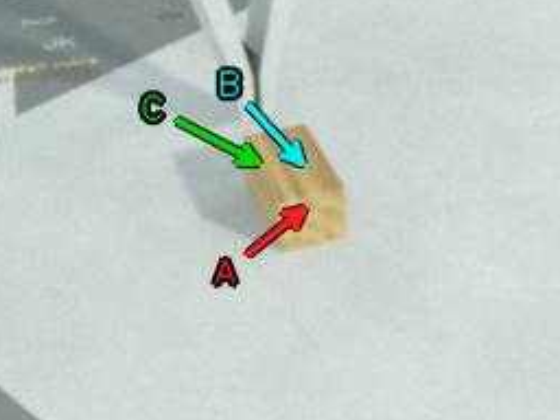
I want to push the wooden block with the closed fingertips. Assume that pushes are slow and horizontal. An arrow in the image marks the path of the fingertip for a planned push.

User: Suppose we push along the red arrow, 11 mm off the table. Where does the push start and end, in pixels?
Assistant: From (249, 253) to (303, 209)

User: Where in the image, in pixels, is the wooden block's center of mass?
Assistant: (293, 186)

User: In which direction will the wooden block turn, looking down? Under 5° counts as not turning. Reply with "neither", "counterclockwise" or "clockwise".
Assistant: counterclockwise
